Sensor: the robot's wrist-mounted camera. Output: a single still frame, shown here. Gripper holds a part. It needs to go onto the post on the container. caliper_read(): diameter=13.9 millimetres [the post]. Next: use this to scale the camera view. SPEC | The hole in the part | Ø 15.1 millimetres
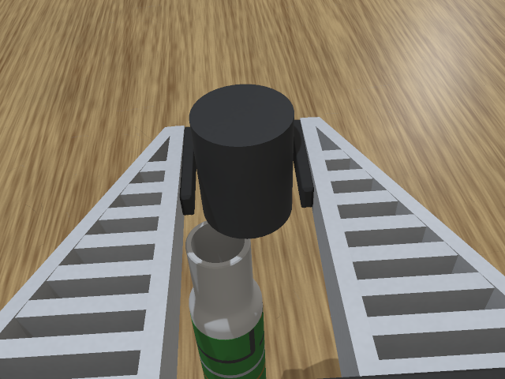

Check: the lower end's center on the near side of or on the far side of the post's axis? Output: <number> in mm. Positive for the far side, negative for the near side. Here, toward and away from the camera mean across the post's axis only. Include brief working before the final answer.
Lower end at (247, 205), post at (217, 241)
Gap along the axis ≈ 6.9 mm
Pushed straight on, it lands at (248, 227)
Its miss has a component of 10.3 px to the far side
Scale that way ≈ 3.53 px/mm
Offset = 10.3 / 3.53 = 2.9 mm
Answer: 2.9
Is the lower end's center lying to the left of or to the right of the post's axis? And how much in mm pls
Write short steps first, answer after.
Lower end at (247, 205), post at (217, 241)
Gap along the axis ≈ 6.9 mm
Pushed straight on, it lands at (248, 227)
Its miss has a component of 32.3 px right
Scale that way ≈ 4.67 px/mm
Offset = 32.3 / 4.67 = 6.9 mm
Answer: right, 6.9 mm
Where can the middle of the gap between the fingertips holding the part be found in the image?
(242, 131)
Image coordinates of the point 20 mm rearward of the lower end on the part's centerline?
(242, 128)
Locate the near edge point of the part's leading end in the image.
(251, 239)
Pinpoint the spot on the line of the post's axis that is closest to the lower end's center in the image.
(214, 219)
